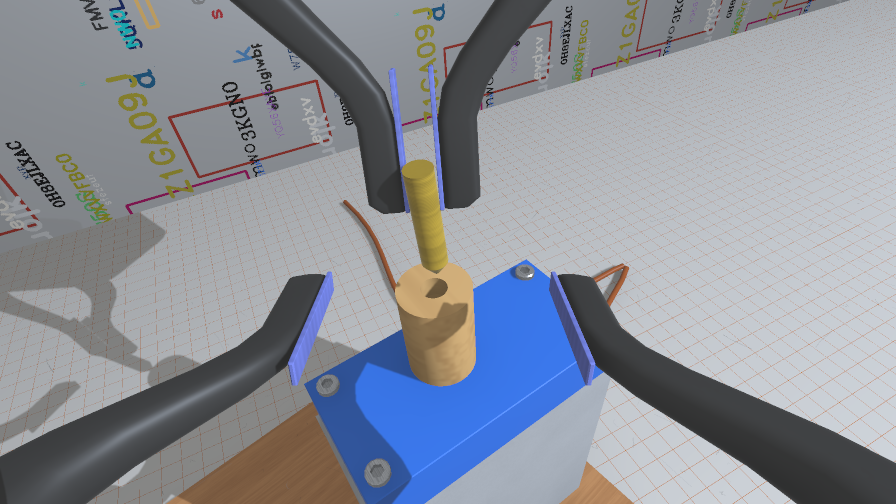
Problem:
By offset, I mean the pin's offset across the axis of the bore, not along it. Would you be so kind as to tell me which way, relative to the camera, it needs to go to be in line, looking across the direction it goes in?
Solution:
Away from the camera
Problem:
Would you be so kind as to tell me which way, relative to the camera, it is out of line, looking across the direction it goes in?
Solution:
Toward the camera
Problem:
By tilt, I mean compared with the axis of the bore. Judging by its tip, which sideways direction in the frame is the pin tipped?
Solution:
Right
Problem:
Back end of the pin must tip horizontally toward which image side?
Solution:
Right
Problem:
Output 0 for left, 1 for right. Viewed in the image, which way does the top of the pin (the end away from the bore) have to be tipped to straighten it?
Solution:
1
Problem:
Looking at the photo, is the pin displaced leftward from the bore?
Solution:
No
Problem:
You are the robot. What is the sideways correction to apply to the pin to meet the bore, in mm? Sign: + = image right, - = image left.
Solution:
-1.2 mm
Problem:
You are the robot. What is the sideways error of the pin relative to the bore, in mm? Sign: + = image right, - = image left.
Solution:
+1.2 mm
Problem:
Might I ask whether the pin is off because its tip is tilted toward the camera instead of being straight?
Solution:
No
